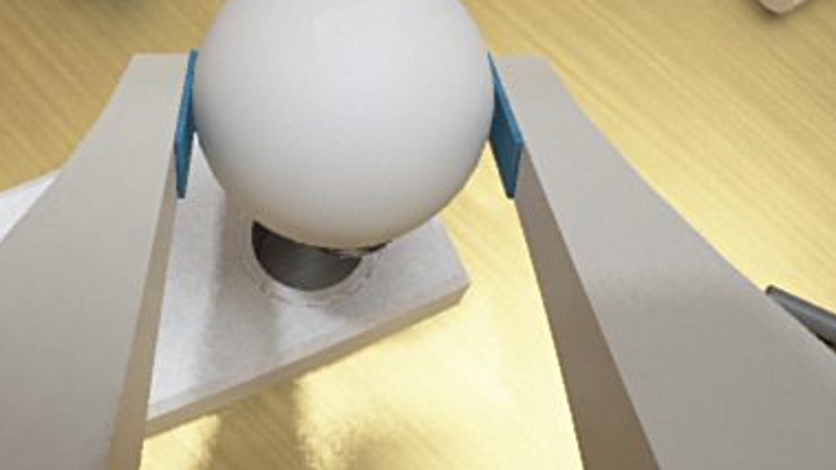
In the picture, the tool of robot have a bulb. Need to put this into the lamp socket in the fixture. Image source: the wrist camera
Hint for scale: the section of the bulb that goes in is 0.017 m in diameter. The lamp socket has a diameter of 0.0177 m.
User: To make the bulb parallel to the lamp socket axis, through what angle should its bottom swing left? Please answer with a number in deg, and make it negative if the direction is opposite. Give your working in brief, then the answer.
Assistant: Bottom at (351, 201)
50 mm back along its center line: (337, 37)
If it were straight, that would be at (355, 40)
The difference has a component of 17.6 px left
At about 10.95 px/mm, that's 17.6 / 10.95 = 1.6 mm
Its rear end leans asin(1.6 / 50) = 2° that way, so its bottom points right
So: 2

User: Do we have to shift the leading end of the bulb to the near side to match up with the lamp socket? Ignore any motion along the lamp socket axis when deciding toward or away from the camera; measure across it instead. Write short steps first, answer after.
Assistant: Bottom at (351, 201), lamp socket at (309, 233)
Gap along the axis ≈ 13.1 mm
Pushed straight in, it lands at (350, 227)
Its miss has a component of 4.9 px to the far side
Scale that way ≈ 6.4 px/mm
Offset = 4.9 / 6.4 = 0.8 mm
So: yes

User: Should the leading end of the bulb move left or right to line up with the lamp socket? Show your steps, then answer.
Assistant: Bottom at (351, 201), lamp socket at (309, 233)
Gap along the axis ≈ 13.1 mm
Pushed straight in, it lands at (350, 227)
Its miss has a component of 40.6 px right
Scale that way ≈ 6.68 px/mm
Offset = 40.6 / 6.68 = 6.1 mm
So: left

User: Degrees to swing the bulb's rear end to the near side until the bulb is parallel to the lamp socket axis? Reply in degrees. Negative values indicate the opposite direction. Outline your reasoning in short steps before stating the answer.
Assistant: If it were straight, the bulb would be seen about 17° from end-on
It's seen about 17° from end-on
Its rear end leans 17 - 17 = 0°
So: 0
